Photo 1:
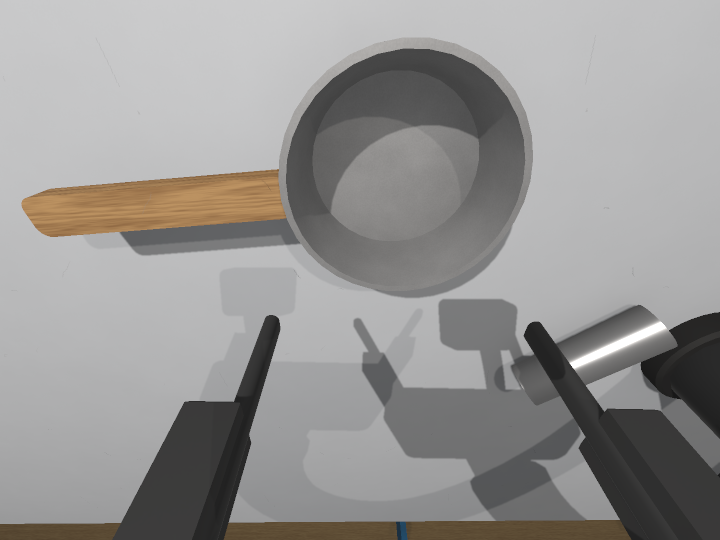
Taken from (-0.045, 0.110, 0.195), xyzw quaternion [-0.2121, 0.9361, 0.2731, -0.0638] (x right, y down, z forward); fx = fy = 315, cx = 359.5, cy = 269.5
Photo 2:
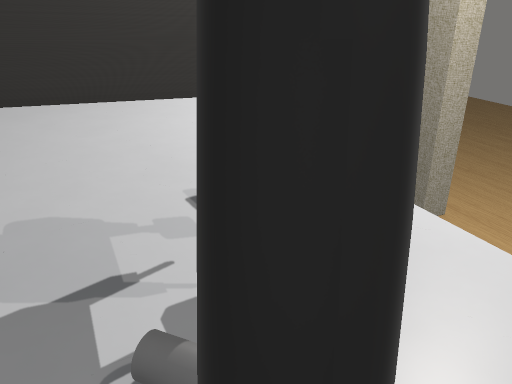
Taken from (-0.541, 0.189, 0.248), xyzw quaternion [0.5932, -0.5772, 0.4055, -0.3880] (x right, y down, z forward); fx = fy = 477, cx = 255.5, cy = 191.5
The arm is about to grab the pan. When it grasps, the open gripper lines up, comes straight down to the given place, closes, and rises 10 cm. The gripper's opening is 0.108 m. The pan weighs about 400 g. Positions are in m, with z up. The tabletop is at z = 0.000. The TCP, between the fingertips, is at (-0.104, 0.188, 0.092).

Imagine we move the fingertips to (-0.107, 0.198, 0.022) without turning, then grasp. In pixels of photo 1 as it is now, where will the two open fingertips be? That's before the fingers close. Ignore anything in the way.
(302, 261) and (469, 265)

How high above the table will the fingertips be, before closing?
0.022 m

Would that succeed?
No
